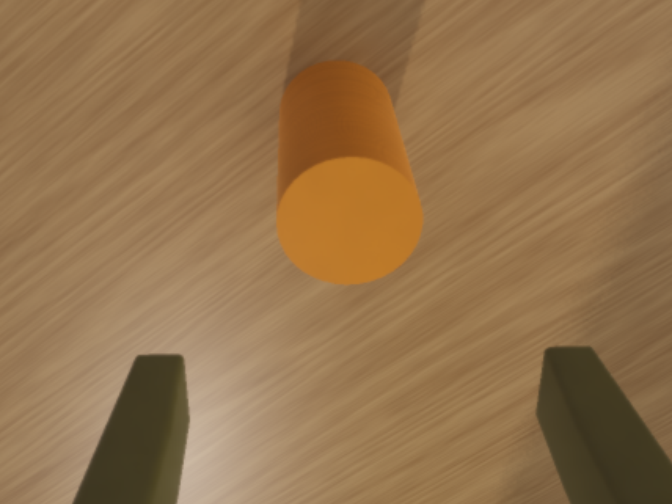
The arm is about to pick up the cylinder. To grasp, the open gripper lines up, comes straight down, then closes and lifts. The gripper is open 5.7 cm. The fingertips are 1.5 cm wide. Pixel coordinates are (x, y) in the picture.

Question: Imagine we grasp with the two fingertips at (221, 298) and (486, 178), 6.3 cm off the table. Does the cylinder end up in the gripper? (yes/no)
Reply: no
